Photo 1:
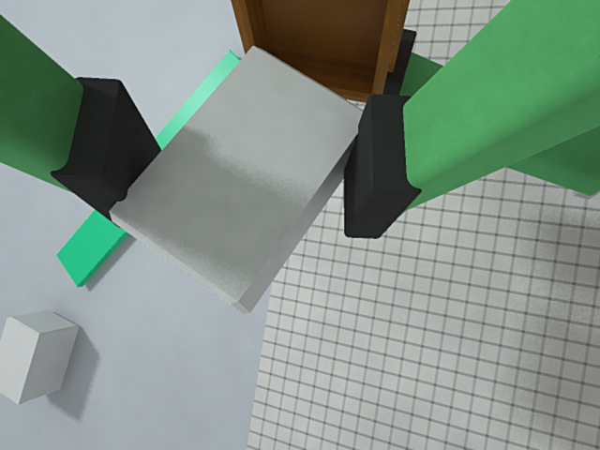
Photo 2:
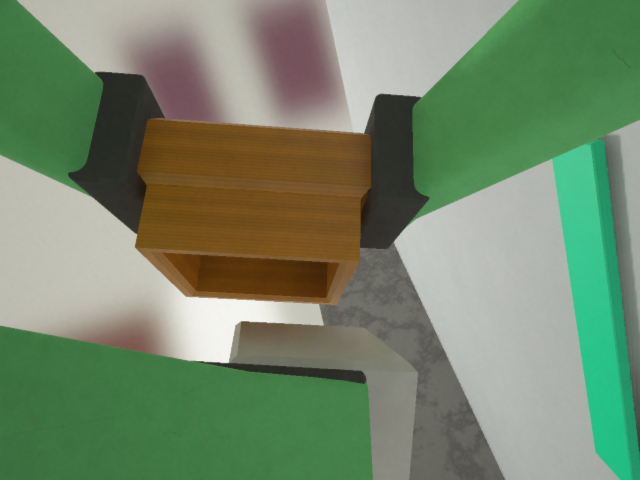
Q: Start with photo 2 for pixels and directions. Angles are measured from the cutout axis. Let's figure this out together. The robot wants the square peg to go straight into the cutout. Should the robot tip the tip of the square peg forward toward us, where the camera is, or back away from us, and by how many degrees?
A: Back away from us, 19.7 degrees.
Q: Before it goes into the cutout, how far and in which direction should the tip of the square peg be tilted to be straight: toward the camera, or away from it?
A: 19.7° away from the camera
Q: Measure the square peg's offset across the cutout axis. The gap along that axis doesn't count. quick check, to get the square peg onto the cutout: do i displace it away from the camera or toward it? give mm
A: away from the camera, 1.3 mm
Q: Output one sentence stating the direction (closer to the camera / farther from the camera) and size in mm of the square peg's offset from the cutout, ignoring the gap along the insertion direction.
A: The square peg is 1.3 mm closer to the camera.
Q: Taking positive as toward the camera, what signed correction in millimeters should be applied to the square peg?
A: -1.3 mm
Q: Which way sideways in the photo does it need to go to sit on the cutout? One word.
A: left
